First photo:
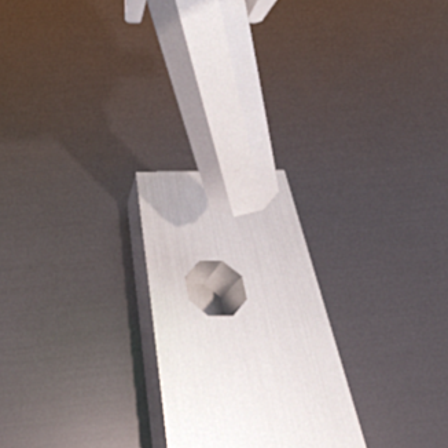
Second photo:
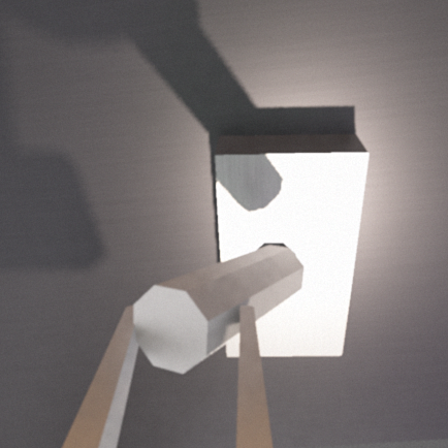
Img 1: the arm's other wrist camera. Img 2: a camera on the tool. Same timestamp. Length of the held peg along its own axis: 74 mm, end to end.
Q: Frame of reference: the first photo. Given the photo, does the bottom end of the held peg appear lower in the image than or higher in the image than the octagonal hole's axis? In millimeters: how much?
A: higher, 18 mm
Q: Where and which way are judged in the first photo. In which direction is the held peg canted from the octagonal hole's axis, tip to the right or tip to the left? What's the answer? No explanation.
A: right
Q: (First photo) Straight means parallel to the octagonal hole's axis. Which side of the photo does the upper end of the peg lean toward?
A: The left.
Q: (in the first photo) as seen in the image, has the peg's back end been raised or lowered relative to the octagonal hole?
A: it's been raised.
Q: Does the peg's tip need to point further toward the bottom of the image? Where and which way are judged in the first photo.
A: No
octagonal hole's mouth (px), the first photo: [215, 287]
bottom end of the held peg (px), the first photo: [240, 191]
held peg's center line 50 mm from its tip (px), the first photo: [207, 53]
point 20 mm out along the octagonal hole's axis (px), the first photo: [233, 267]
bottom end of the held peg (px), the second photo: [277, 273]
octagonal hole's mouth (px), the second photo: [273, 262]
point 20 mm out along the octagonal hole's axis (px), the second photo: [275, 285]
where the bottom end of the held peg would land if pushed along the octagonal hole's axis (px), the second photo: [273, 227]
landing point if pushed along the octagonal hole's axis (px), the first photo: [206, 242]
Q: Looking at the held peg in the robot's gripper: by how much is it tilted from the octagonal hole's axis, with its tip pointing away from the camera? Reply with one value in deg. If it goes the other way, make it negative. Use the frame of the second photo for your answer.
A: 23
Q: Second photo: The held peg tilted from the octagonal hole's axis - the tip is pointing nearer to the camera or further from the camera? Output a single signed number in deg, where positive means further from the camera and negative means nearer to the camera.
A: 23
